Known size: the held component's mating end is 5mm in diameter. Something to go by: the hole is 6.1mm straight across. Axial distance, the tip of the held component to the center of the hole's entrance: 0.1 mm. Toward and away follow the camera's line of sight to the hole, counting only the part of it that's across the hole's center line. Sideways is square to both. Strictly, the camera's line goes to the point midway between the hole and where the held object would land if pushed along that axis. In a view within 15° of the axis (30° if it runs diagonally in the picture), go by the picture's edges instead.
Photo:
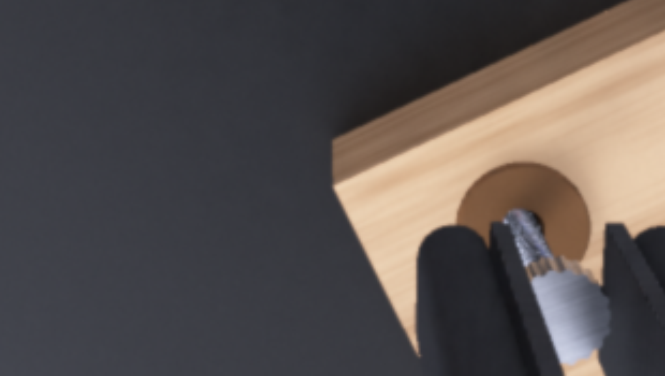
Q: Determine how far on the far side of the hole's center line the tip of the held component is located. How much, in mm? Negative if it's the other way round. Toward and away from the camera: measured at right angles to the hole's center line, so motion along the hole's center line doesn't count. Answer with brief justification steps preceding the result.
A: Tip at x=518, y=224, hole at x=524, y=230
Gap along the axis ≈ 0.1 mm
Pushed straight in, it lands at x=518, y=223
Its miss has a component of 8.1 px toward the camera
Scale that way ≈ 6.66 px/mm
Offset = 8.1 / 6.66 = 1.2 mm
Final answer: -1.2
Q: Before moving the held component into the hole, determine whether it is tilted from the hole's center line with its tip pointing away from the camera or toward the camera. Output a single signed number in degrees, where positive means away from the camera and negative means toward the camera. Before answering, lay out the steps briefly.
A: Tip at x=518, y=224
20 mm back along its center line: x=545, y=282
If it were straight, that would be at x=545, y=282
The difference has a component of 0.0 px away from the camera
At about 7.54 px/mm, that's 0.0 / 7.54 = 0.0 mm
Its back end leans asin(0.0 / 20) = 0° that way
Final answer: 0
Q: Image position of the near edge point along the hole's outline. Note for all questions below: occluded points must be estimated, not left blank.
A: x=515, y=211
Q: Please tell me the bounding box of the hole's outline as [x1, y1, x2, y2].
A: [503, 209, 545, 250]
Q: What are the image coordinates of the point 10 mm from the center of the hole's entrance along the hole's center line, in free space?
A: x=537, y=257
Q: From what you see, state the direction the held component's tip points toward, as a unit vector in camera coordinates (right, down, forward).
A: [0.02, -0.10, 0.99]
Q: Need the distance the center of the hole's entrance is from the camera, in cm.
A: 17.5 cm
